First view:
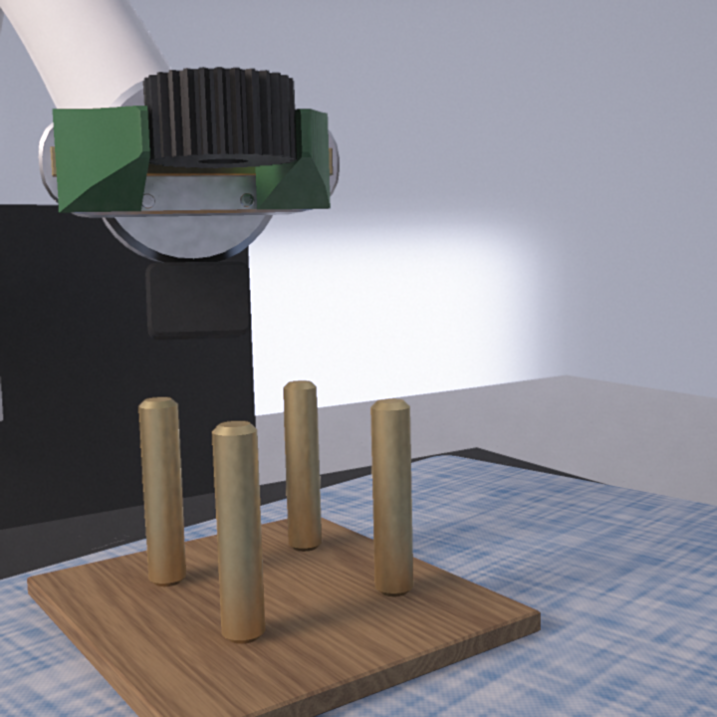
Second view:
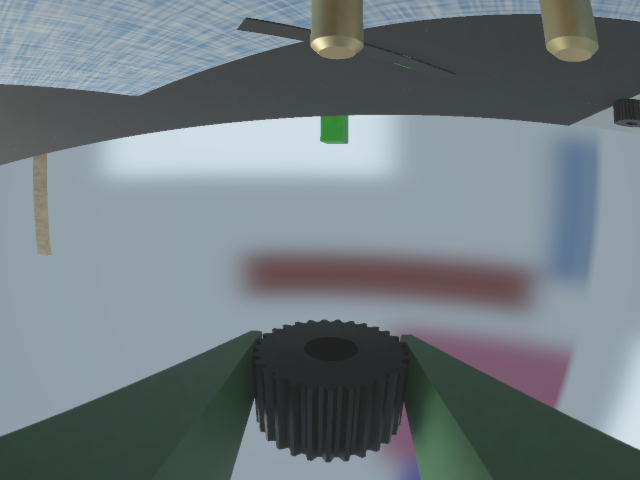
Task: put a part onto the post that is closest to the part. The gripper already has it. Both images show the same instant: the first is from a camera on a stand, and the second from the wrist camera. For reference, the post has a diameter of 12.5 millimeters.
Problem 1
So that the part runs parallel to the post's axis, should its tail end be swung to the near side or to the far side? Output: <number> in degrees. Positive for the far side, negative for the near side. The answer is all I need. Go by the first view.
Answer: 0
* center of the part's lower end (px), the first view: (223, 161)
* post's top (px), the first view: (234, 424)
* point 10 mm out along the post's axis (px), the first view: (233, 388)
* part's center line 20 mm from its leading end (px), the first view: (219, 84)
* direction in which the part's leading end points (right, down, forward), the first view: [0.03, 0.99, 0.13]
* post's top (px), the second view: (336, 53)
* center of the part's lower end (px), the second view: (331, 348)
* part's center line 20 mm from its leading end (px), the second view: (328, 411)
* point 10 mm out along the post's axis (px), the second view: (336, 92)
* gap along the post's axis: 0.072 m
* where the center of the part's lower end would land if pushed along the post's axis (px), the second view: (336, 53)
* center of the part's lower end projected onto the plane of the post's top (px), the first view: (234, 424)
